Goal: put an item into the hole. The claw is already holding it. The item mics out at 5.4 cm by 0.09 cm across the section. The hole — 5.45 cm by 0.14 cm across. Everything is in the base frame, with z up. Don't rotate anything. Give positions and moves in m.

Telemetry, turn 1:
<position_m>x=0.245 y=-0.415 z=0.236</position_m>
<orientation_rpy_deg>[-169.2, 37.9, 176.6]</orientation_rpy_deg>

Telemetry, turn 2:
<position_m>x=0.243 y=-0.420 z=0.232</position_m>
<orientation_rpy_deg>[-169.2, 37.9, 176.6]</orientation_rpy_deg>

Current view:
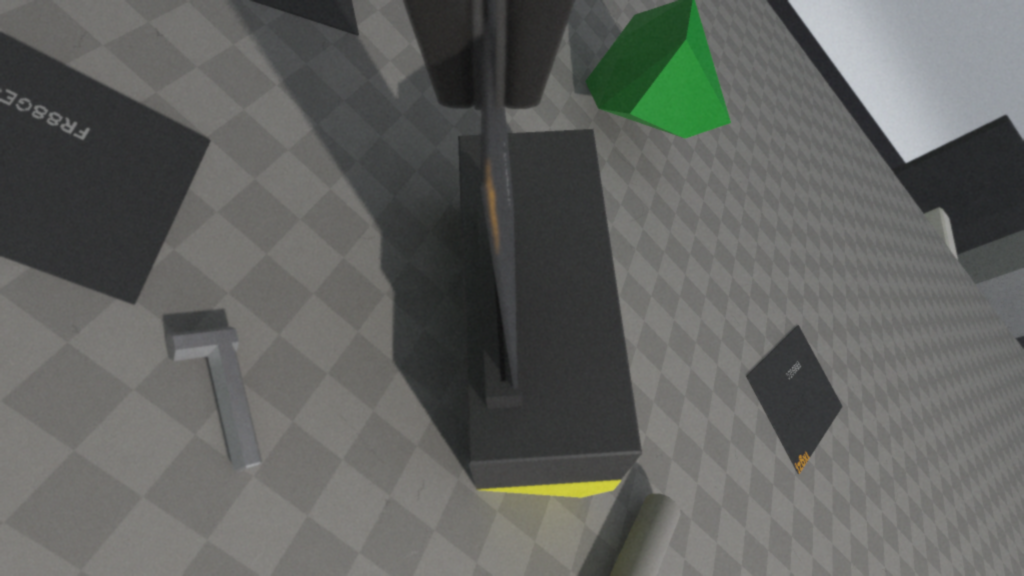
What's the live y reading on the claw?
-0.420

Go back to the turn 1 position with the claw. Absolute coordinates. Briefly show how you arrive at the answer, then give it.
Now at x=0.243 y=-0.420 z=0.232
Move by x=0.002 y=0.005 z=0.004
x: 0.243 + 0.002 = 0.245
y: -0.420 + 0.005 = -0.415
z: 0.232 + 0.004 = 0.236
Answer: x=0.245 y=-0.415 z=0.236
